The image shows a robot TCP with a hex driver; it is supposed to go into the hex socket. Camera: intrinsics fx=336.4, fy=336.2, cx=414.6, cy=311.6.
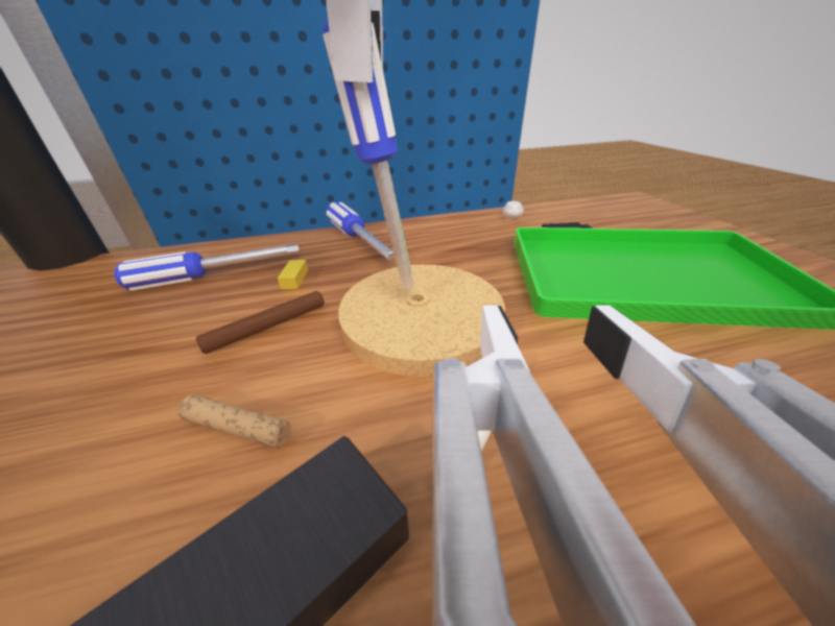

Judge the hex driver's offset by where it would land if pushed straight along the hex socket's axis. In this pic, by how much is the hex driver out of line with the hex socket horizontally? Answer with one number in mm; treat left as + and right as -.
+5 mm
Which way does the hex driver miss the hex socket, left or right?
left
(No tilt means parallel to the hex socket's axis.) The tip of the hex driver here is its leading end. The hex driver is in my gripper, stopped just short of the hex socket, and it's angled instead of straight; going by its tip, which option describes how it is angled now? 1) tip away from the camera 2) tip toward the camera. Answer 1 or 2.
2
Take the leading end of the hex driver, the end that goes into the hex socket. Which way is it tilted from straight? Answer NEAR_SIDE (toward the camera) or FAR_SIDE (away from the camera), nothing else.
NEAR_SIDE
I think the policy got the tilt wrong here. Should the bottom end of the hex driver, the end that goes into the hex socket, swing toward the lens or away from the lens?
away
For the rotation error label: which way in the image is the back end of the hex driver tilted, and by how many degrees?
Left, 9°
